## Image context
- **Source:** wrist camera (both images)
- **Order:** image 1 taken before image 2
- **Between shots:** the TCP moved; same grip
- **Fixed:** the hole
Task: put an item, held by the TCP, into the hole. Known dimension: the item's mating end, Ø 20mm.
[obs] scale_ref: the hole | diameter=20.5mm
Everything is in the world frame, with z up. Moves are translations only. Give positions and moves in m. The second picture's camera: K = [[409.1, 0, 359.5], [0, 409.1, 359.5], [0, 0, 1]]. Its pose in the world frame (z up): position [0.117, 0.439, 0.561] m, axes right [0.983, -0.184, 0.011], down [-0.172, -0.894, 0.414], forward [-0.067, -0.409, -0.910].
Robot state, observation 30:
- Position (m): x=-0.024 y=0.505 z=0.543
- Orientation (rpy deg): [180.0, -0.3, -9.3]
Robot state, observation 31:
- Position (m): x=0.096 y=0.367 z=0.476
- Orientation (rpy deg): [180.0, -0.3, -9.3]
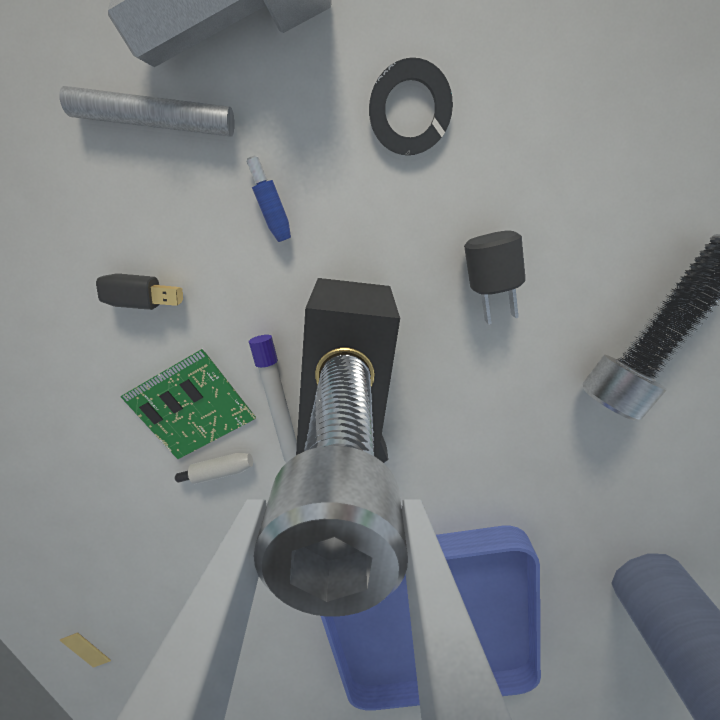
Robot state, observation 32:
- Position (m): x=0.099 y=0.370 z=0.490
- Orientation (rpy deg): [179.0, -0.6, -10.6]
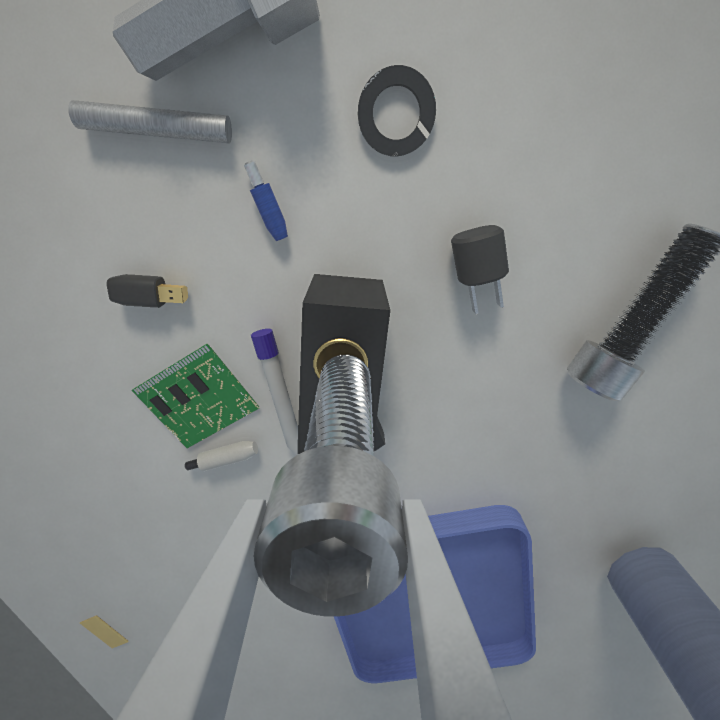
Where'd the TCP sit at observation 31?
x=0.096 y=0.367 z=0.476
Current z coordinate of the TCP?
0.490
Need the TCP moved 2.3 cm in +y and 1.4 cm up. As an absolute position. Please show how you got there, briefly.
Now at x=0.099 y=0.370 z=0.490
Move by x=0.000 y=0.023 z=0.014
x: 0.099 + 0.000 = 0.099
y: 0.370 + 0.023 = 0.393
z: 0.490 + 0.014 = 0.504
Final answer: x=0.099 y=0.393 z=0.504
